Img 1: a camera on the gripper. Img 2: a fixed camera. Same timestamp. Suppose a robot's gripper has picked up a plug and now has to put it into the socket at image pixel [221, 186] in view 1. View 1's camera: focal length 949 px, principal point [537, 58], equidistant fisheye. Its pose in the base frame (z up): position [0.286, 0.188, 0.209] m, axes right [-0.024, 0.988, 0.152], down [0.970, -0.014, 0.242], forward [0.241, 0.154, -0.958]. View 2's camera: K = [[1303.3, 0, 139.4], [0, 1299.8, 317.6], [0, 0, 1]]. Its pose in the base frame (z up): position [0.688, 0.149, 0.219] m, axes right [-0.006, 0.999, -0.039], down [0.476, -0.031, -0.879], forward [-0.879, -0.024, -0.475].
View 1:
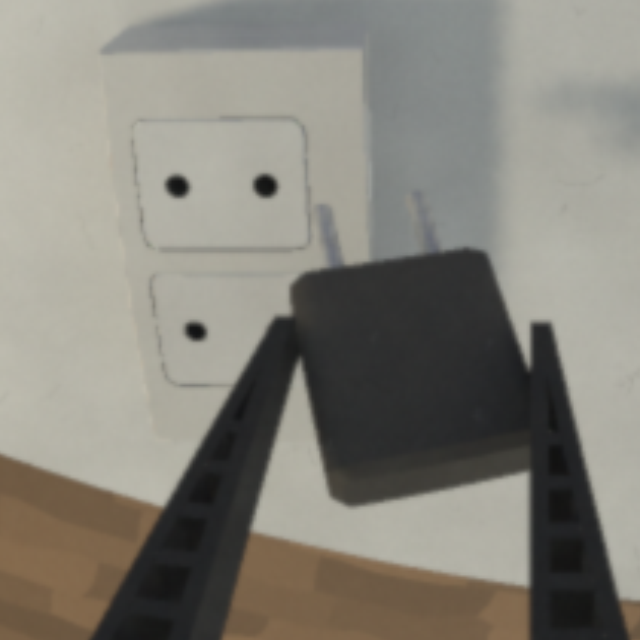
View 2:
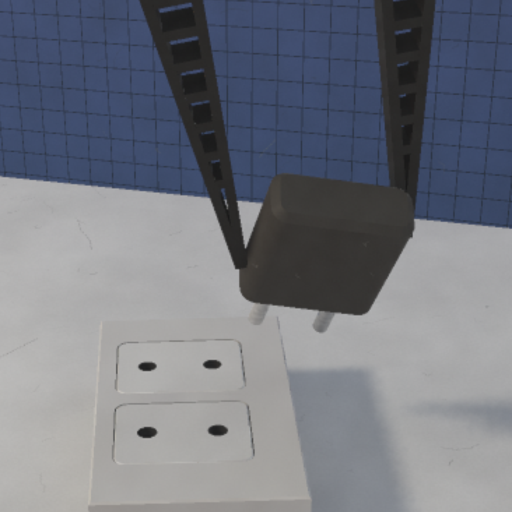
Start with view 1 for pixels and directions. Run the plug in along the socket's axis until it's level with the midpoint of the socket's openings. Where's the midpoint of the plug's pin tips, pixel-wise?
[369, 179]

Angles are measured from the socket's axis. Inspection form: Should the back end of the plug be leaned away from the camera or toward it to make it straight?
The back end should be leaned 25° toward the camera.

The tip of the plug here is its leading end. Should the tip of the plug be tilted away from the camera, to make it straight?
Yes

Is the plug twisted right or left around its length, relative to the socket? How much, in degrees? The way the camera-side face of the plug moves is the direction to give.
0°

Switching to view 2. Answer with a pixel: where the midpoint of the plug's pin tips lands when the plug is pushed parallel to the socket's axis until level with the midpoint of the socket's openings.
[286, 360]

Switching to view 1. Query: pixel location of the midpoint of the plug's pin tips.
[368, 202]

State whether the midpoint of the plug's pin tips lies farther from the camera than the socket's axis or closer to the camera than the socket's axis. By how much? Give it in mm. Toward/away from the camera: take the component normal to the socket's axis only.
9.7 mm closer

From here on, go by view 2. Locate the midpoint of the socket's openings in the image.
[179, 365]

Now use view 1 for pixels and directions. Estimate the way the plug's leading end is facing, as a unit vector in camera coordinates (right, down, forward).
[-0.30, -0.67, 0.68]

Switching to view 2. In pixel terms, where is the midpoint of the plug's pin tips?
[287, 323]

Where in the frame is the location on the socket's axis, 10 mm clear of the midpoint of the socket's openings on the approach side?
[178, 335]

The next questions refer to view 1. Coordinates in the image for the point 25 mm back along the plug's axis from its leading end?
[396, 308]

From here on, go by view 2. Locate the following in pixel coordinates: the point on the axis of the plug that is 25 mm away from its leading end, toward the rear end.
[310, 275]

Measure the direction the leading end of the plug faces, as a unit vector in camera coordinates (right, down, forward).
[-0.15, 0.53, 0.83]

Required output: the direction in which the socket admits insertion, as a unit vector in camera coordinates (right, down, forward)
[0.04, 0.88, 0.48]

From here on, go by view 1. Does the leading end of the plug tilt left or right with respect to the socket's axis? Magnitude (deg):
18° left

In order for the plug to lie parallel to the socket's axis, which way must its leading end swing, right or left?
right

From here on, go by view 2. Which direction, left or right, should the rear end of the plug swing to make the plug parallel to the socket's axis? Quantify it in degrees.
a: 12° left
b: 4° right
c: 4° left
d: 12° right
a

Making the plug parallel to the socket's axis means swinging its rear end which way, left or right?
left
